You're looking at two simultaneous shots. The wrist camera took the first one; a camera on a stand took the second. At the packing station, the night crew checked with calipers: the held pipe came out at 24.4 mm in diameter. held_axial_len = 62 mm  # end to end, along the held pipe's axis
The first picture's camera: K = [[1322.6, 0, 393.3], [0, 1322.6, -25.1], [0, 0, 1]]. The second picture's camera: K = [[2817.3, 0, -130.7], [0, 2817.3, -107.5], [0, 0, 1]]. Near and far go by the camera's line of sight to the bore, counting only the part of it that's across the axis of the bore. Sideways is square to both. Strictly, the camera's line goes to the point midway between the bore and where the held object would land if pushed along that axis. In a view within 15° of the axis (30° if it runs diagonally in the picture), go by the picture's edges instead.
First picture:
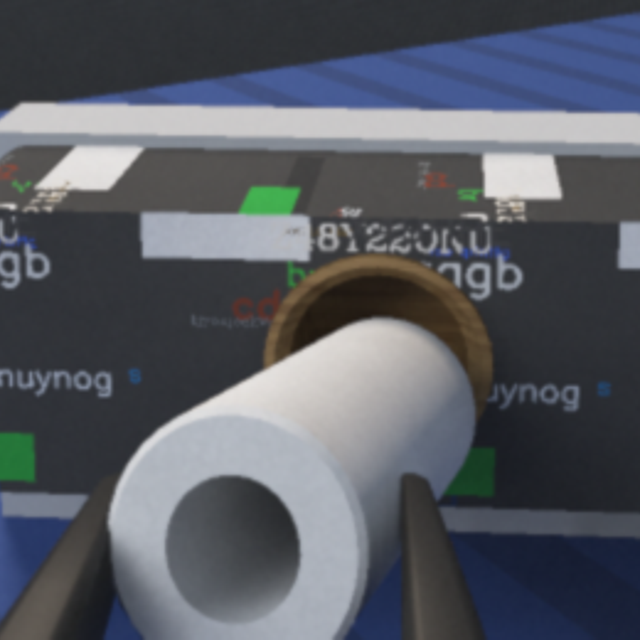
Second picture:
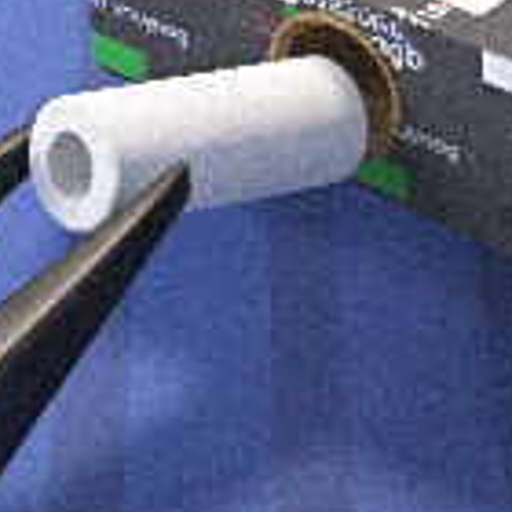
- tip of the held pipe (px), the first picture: (385, 411)
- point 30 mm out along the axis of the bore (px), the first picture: (360, 482)
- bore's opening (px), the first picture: (377, 366)
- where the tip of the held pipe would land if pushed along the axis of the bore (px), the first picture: (387, 391)
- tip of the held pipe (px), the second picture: (320, 119)
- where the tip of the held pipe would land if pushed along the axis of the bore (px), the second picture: (339, 106)
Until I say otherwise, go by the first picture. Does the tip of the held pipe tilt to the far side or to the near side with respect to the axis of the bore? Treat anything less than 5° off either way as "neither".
far side
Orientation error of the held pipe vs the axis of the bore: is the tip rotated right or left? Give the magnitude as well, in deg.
right, 11°
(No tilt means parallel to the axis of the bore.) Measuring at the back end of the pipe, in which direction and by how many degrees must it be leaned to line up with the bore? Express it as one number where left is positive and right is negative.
-11°
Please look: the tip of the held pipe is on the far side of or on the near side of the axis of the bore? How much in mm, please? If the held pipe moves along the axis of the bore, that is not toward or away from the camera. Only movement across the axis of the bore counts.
far side, 3.5 mm
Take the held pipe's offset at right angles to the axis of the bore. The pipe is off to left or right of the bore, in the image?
Right
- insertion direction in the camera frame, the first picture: [0.06, -0.16, 0.99]
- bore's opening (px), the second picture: (333, 88)
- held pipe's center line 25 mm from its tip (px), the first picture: (338, 453)
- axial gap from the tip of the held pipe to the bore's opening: 5.7 mm
